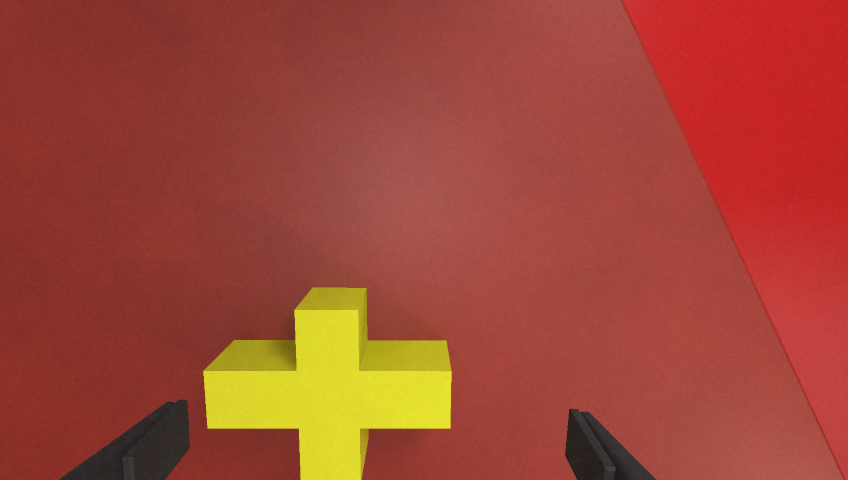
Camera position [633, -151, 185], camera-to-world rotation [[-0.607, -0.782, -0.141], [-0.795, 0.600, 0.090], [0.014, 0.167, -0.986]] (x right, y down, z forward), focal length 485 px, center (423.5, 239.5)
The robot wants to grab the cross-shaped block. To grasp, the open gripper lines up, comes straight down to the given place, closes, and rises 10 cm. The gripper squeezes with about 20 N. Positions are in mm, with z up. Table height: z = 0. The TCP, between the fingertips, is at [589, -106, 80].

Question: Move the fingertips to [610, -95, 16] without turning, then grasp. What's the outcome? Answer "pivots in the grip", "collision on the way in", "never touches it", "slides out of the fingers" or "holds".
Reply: holds

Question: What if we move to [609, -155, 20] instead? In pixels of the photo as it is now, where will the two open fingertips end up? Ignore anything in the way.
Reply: [341, 203] and [598, 211]

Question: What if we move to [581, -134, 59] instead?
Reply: [323, 344] and [643, 352]

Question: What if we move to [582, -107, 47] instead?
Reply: [258, 377] and [547, 384]

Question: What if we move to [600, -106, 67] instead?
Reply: [186, 364] and [527, 373]

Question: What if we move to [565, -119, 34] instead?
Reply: [332, 377] and [595, 384]

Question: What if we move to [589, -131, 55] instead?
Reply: [297, 325] and [610, 333]

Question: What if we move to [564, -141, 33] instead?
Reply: [387, 342] and [653, 349]
